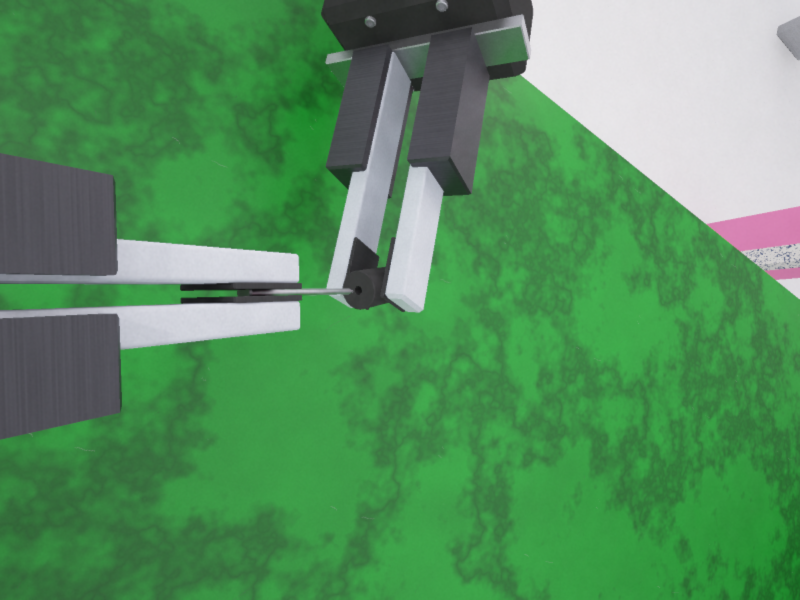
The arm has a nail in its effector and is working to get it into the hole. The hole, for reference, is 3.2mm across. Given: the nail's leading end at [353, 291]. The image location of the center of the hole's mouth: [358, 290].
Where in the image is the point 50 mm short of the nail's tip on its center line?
[251, 292]
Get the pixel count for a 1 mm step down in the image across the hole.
2.6
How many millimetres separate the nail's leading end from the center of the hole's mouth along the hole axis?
6 mm
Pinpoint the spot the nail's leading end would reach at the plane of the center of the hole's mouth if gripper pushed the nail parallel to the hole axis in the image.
[362, 289]
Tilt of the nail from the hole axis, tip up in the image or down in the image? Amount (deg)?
Down, 5.9°
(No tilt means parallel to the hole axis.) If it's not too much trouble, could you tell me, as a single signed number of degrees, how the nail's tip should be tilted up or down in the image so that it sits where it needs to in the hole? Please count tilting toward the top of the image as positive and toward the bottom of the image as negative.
+5.9°
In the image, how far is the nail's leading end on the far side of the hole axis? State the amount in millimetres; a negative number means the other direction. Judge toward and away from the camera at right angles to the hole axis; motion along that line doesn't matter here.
-2
